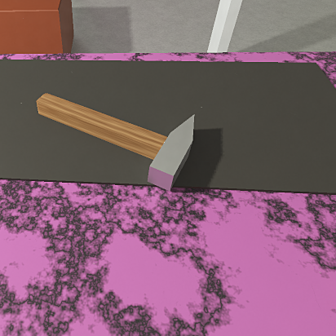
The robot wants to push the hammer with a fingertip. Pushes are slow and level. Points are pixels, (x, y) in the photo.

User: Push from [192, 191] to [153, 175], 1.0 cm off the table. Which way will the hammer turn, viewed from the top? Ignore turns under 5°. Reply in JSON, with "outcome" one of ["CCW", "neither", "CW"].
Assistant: {"outcome": "CW"}
